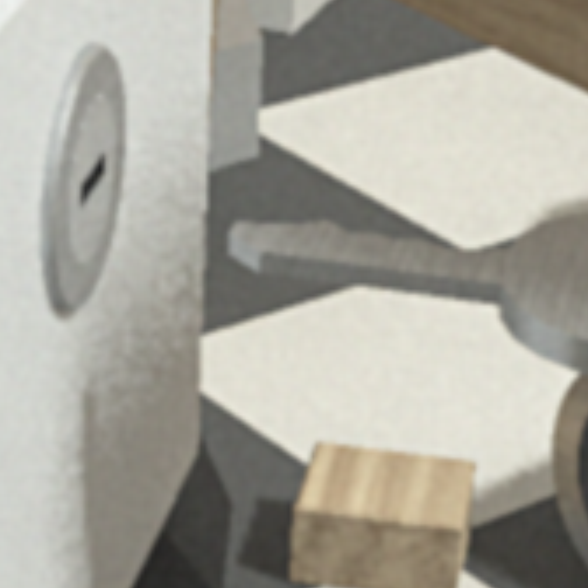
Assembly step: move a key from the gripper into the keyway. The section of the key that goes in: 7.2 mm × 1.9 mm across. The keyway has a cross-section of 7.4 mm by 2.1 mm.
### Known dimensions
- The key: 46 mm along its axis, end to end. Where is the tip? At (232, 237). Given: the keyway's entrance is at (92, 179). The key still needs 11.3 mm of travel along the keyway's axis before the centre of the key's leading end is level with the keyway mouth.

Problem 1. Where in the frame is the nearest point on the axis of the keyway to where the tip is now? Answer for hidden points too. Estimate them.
(233, 198)

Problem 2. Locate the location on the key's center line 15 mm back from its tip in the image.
(420, 263)

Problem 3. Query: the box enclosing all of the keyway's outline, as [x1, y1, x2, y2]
[79, 148, 105, 211]

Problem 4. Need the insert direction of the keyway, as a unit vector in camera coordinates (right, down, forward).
[-0.98, -0.15, 0.12]

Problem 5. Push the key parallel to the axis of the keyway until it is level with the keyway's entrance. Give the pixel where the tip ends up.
(92, 218)

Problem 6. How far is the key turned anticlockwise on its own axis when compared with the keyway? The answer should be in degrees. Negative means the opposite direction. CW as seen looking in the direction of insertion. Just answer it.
0

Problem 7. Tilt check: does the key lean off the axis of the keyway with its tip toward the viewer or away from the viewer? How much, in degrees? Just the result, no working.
0°

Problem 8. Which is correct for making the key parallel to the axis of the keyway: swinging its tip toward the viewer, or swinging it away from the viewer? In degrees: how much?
0°
